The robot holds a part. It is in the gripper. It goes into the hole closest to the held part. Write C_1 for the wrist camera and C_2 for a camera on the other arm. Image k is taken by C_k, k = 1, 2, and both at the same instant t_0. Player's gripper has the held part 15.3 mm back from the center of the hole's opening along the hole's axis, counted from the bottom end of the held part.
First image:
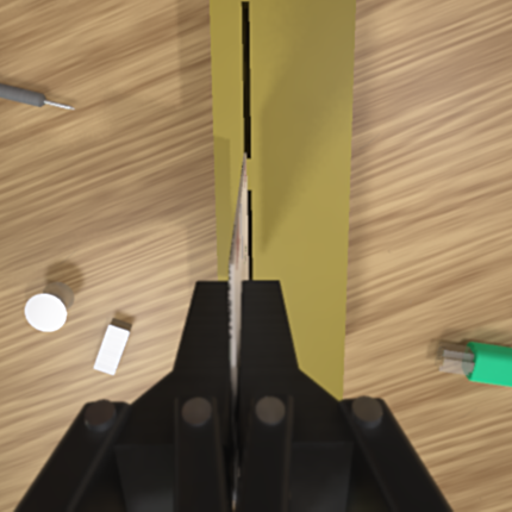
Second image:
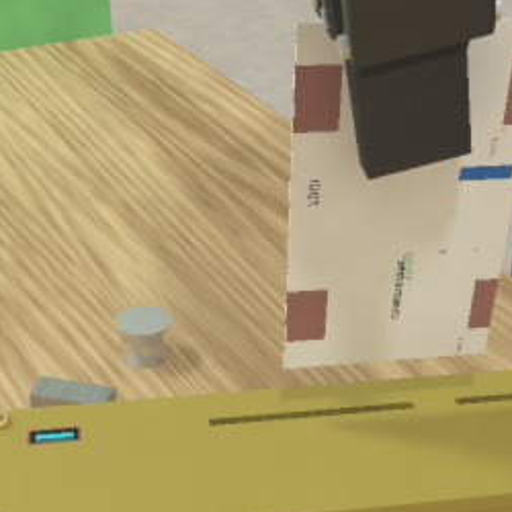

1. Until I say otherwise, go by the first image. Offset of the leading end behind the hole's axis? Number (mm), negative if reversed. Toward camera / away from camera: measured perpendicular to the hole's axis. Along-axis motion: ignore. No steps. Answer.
-18.5
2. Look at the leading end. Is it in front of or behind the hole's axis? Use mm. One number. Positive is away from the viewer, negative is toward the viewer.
-18.5
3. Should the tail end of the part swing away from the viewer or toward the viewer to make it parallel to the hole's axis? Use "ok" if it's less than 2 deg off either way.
ok
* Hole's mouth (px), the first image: [249, 259]
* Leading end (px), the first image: [246, 228]
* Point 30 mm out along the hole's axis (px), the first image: [247, 298]
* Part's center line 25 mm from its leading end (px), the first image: [244, 259]
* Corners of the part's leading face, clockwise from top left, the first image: [243, 156], [246, 156], [248, 295], [246, 295]
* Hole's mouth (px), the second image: [313, 413]
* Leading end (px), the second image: [385, 360]
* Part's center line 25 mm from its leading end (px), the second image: [395, 276]
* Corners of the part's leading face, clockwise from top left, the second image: [288, 366], [478, 352], [479, 354], [289, 368]
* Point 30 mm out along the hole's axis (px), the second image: [319, 318]
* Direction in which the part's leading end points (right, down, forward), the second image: [-0.04, 0.75, 0.66]
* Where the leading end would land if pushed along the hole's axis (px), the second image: [380, 406]
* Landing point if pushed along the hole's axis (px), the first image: [247, 213]
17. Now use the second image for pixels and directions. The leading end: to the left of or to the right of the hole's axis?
Right
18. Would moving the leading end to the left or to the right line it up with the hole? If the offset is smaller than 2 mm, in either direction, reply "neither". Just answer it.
Left
